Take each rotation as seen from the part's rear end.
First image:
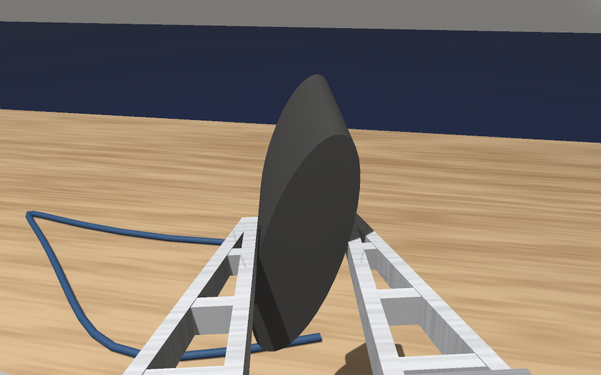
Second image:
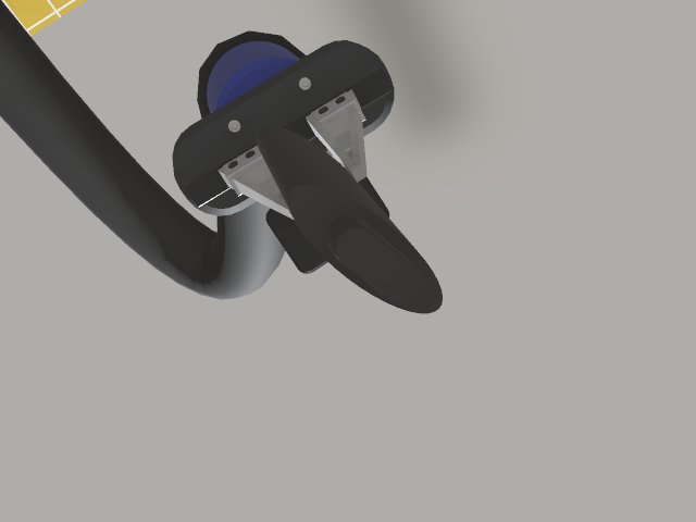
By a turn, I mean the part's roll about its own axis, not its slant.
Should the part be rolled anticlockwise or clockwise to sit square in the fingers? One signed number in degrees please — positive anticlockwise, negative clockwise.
19
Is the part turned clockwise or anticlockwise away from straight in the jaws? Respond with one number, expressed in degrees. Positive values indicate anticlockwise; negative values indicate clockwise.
-19
